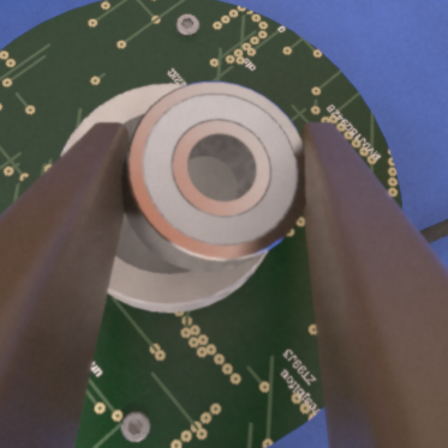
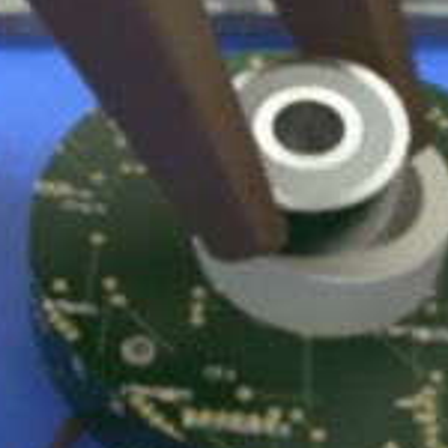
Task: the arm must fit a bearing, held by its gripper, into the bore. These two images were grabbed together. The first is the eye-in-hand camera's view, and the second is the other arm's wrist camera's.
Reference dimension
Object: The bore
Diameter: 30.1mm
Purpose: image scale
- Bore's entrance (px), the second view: (330, 181)
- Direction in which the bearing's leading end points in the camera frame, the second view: [0.07, 0.65, 0.76]
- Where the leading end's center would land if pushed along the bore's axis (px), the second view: (301, 197)
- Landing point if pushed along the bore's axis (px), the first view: (205, 193)
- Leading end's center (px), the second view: (306, 178)
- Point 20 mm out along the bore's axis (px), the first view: (167, 154)
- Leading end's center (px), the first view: (206, 187)
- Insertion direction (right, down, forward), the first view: [-0.08, 0.28, 0.96]
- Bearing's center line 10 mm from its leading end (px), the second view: (308, 135)
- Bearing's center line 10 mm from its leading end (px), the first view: (219, 170)
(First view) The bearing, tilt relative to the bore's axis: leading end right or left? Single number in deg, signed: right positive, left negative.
-10
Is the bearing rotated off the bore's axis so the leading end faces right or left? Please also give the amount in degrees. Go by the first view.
Left, 10°
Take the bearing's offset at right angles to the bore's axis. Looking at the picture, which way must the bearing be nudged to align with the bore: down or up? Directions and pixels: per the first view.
Up
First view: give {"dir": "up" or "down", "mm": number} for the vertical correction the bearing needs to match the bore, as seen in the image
{"dir": "up", "mm": 0.6}
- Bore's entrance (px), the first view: (170, 189)
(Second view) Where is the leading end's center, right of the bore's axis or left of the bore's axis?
Left
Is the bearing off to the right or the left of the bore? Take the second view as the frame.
It's off to the left.
